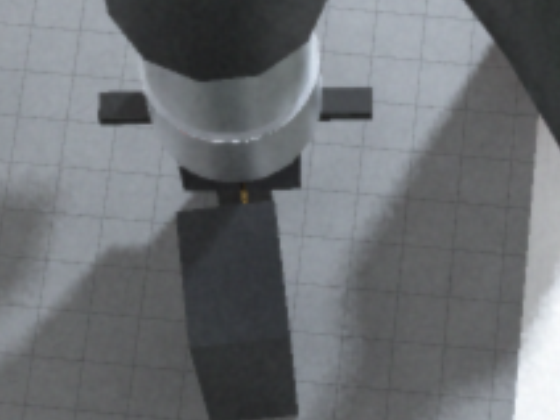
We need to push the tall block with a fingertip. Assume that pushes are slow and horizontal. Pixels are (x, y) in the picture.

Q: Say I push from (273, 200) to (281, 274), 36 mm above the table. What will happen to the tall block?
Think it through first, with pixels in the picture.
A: In the picture, it goes mostly down.
The center of mass is at (240, 319). Projected to the push's height, it's at (242, 330).
The push's line passes right of the center of mass.
Pushing down, right of the center of mass, turns it clockwise.
Answer: It slides, and turns clockwise by about 5° (seen from above).
